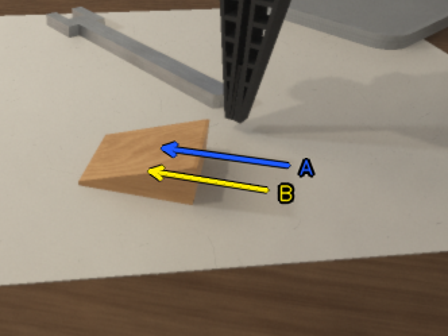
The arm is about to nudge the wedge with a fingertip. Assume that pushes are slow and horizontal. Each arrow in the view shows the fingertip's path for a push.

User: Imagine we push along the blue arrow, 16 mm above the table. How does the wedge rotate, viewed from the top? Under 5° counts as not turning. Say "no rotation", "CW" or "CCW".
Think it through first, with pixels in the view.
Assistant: The push goes from (287, 165) to (164, 148).
In the view, it goes mostly left.
The center of mass is at (159, 159). Projected to the push's height, it's at (160, 148).
The push's line passes through the center of mass.
Pushing left, through the center of mass, slides it with almost no turn.
Answer: no rotation
